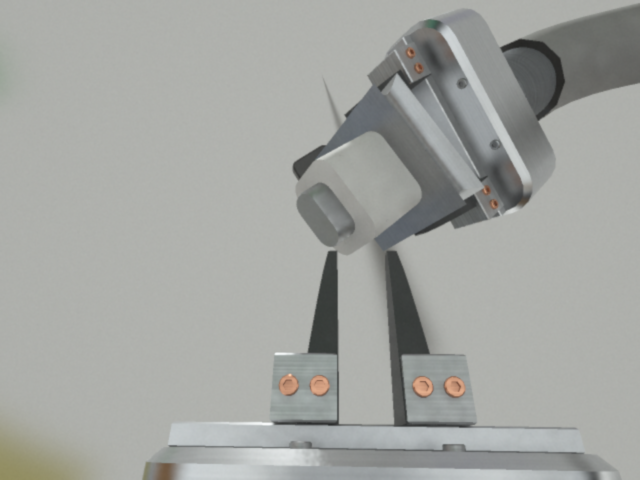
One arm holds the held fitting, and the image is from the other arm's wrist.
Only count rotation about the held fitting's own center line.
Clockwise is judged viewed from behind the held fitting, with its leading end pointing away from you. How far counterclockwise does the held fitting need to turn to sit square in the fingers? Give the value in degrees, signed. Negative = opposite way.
9

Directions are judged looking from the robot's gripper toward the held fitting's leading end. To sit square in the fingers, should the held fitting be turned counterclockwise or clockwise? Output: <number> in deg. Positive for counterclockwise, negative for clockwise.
9
